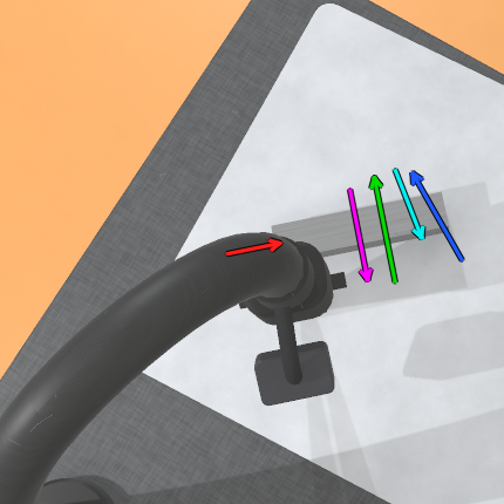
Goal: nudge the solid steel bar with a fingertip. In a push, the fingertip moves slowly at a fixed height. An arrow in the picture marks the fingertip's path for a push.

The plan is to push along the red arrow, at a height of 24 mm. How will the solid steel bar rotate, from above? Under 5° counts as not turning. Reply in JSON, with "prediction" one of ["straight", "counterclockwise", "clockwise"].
{"prediction": "straight"}

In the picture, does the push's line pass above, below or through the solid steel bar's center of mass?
Through it

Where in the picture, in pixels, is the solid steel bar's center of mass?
(361, 228)

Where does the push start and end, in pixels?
From (227, 253) to (280, 243)
